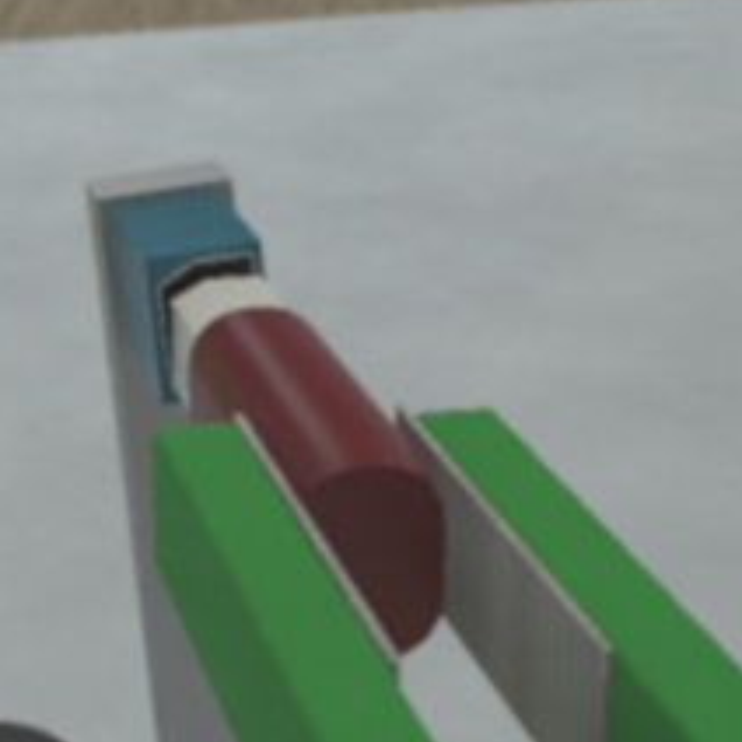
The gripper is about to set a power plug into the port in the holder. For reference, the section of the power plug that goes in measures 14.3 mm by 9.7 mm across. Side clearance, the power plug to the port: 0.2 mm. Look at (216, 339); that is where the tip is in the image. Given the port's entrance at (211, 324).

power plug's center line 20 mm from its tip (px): (268, 416)
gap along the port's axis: 1.5 mm
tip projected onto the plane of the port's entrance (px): (213, 334)
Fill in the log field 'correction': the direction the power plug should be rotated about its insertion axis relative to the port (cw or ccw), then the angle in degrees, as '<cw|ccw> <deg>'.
ccw 5
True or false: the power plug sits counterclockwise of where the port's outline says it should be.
False.
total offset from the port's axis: 1.3 mm
